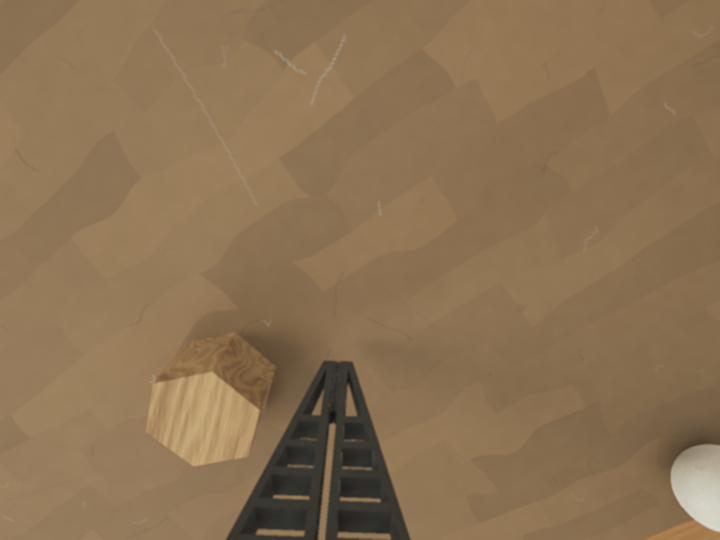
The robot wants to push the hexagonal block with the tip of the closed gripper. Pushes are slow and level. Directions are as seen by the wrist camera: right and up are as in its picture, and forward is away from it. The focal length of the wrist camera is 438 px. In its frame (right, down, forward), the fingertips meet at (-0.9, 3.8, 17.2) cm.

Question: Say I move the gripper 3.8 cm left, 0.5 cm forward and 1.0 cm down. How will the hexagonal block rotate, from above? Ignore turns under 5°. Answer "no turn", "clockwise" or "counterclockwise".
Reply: no turn

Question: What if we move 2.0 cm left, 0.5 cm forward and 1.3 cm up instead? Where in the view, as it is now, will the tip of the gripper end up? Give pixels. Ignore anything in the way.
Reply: (289, 333)

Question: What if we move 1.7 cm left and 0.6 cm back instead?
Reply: (293, 371)

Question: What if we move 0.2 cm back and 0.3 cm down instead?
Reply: (337, 375)

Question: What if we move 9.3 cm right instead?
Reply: (575, 367)
